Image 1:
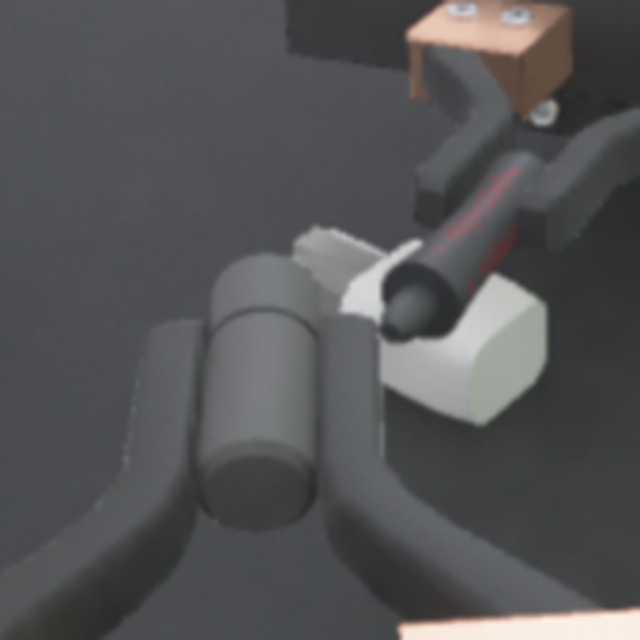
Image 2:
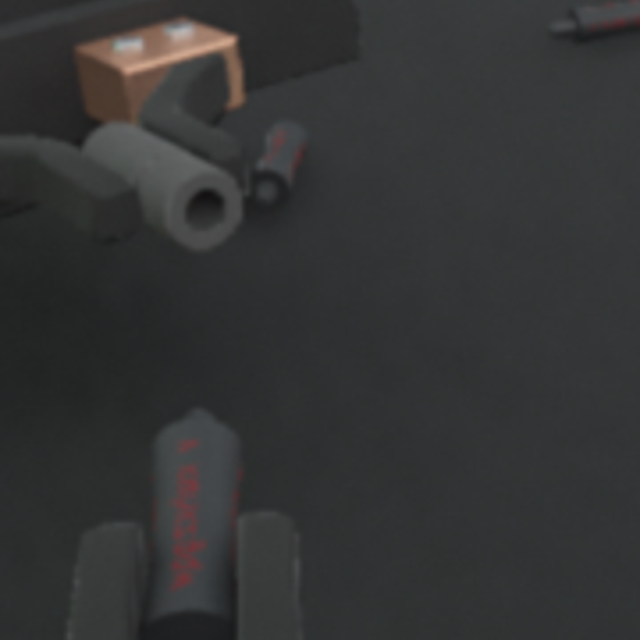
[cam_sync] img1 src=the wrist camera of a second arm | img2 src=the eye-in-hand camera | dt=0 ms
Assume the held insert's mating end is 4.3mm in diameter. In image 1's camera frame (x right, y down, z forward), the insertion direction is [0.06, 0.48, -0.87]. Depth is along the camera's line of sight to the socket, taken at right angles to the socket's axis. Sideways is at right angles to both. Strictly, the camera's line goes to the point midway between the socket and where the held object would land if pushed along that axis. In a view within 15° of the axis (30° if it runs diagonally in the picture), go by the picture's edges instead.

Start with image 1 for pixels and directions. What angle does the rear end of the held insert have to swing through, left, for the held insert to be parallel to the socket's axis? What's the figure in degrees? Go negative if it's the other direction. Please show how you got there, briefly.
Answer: Leading end at (390,333)
30 mm back along its center line: (512,201)
If it were straight, that would be at (382,167)
The difference has a component of 128.5 px right
At about 8.66 px/mm, that's 128.5 / 8.66 = 14.8 mm
Its rear end leans asin(14.8 / 30) = 30° that way, so its leading end points left
=> 30
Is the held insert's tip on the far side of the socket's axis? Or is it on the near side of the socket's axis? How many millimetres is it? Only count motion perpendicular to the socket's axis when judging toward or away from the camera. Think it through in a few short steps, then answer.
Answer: Image 1: leading end at (390,333), socket at (267,295)
Image 2: leading end at (198,419), socket at (205,211)
Let g be the gap along the axis, d the offset away from image 1's camera, and s the offset to the right in image 1
s ≈ 11.5 mm
In image 1 it looks -3.3 mm out along the axis: 0.61 g - 0.79 d + 0.05 s = -3.3
In image 2 it looks 9.7 mm out along the axis: 0.53 g + 0.62 d - 0.58 s = 9.7
Solving: g = 13.2 mm, d = 15.1 mm
=> Far side, 15.1 mm
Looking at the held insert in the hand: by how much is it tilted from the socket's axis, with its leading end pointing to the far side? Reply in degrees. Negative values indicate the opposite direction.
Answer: -5
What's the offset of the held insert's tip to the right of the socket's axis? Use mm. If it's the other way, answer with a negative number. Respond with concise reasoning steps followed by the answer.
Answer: Leading end at (390,333), socket at (267,295)
Gap along the axis ≈ 13.3 mm
Pushed straight in, it lands at (394,425)
Its miss has a component of 127.6 px right
Scale that way ≈ 11.12 px/mm
Offset = 127.6 / 11.12 = 11.5 mm
=> 11.5
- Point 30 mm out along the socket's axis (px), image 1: (276,115)
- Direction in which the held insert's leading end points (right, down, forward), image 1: [-0.43, 0.36, -0.83]
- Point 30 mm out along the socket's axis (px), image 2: (355,295)
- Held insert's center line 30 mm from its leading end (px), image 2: (191,623)
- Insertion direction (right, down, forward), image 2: [-0.56, -0.28, 0.78]
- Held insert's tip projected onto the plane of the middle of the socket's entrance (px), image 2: (142,374)
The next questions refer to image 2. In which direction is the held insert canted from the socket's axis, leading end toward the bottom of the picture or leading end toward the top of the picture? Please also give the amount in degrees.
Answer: Up, 26 degrees
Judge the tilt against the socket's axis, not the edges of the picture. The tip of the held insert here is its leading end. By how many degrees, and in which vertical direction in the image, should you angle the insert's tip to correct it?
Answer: 26° down
